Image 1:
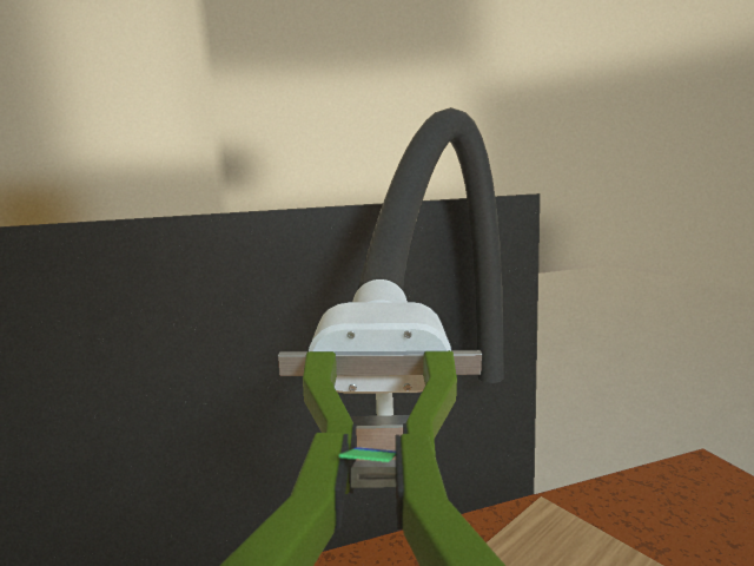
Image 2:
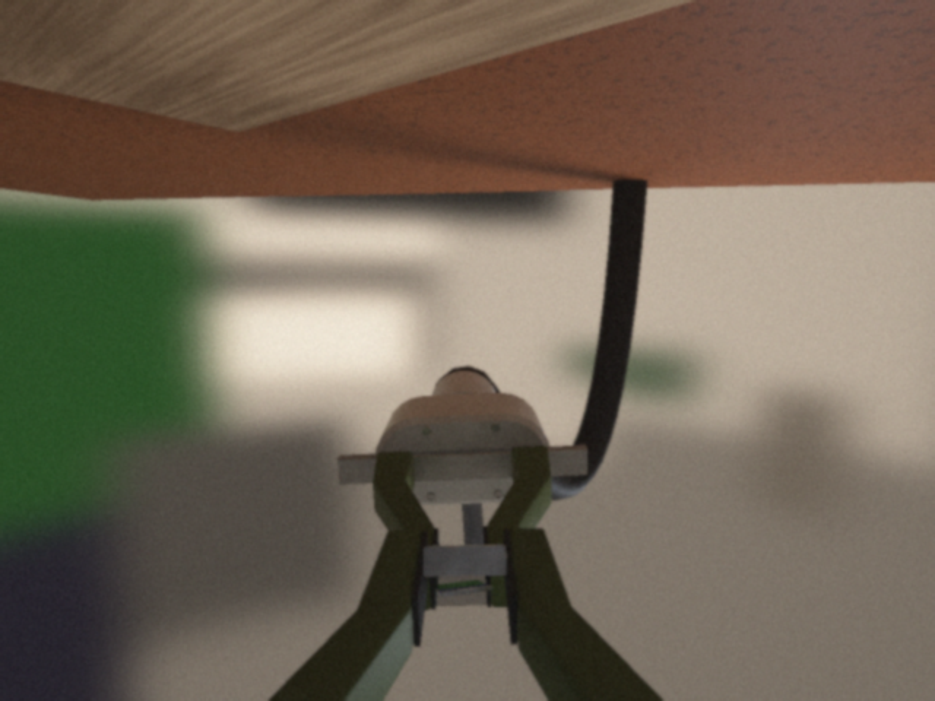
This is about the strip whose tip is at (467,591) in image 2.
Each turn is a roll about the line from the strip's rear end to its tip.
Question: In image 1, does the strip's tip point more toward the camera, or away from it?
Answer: away
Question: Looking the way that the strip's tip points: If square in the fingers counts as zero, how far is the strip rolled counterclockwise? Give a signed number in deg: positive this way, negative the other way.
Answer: -3.9
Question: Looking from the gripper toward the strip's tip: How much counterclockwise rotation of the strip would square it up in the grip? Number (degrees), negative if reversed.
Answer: +3.9
